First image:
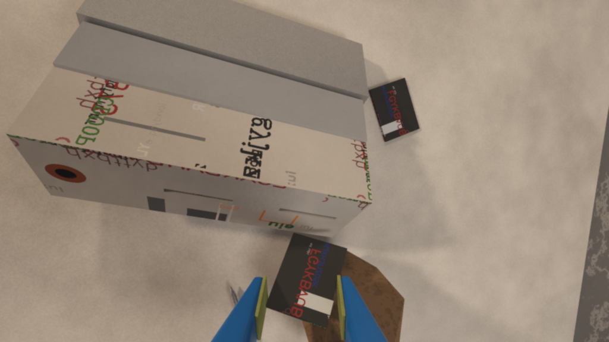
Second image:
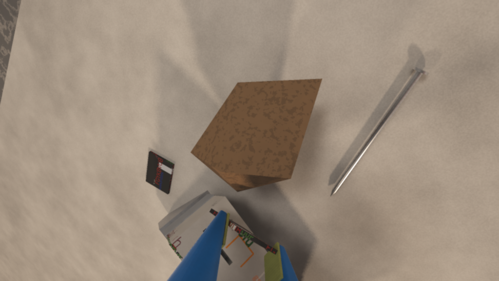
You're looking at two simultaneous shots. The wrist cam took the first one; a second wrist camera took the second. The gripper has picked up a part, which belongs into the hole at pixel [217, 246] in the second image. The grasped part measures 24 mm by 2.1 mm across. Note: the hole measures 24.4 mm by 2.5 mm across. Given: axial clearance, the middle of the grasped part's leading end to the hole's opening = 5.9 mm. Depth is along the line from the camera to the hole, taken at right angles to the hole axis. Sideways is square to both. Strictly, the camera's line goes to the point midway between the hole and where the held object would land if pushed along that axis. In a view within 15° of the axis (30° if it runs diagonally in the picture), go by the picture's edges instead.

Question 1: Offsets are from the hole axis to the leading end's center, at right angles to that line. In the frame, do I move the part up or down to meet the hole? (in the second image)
down

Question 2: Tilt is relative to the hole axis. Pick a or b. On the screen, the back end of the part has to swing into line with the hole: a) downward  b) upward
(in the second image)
b

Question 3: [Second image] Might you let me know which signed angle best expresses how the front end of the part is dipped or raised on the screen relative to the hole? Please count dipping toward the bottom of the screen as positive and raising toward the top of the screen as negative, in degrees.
-4°

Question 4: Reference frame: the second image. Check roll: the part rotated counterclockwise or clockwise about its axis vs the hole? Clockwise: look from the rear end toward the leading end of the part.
Counterclockwise

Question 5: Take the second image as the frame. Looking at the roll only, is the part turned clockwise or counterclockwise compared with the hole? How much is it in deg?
21° counterclockwise

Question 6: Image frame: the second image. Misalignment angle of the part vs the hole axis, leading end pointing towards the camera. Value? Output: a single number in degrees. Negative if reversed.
17

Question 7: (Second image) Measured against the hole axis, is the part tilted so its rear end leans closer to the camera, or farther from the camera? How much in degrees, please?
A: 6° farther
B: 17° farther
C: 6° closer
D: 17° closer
B
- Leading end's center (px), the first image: (319, 241)
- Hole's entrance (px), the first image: (308, 214)
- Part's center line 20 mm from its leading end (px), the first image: (305, 286)
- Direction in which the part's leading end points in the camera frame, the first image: [0.31, -0.75, 0.58]
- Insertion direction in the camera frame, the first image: [0.02, -0.84, 0.55]
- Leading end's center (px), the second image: (226, 219)
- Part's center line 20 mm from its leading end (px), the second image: (245, 232)
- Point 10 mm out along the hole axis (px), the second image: (222, 250)
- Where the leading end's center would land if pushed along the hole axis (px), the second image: (223, 218)
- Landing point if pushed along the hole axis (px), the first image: (319, 228)
